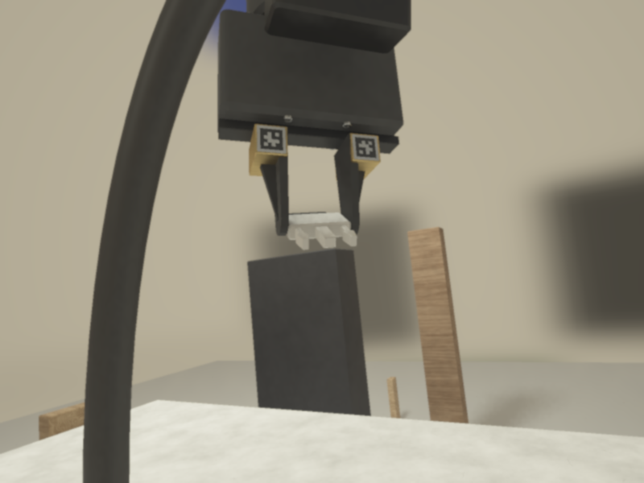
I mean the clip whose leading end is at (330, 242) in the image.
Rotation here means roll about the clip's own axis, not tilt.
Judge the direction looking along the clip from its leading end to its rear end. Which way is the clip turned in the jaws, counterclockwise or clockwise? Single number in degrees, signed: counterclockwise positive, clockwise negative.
5
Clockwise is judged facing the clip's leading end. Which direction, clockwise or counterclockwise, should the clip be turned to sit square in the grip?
Clockwise
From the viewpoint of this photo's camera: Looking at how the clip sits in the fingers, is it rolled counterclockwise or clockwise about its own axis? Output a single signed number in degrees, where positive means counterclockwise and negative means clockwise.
5
